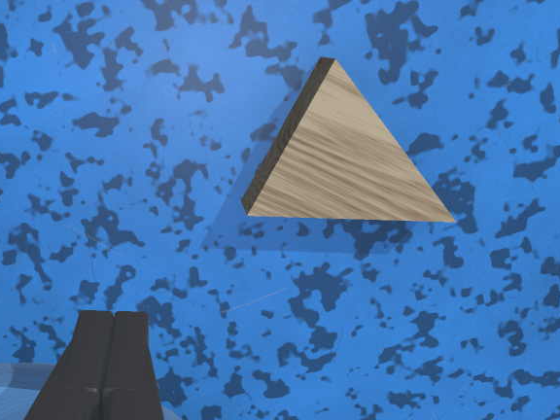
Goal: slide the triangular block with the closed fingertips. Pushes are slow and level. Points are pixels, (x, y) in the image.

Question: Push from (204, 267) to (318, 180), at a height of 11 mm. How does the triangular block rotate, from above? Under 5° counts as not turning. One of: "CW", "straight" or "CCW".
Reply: CW
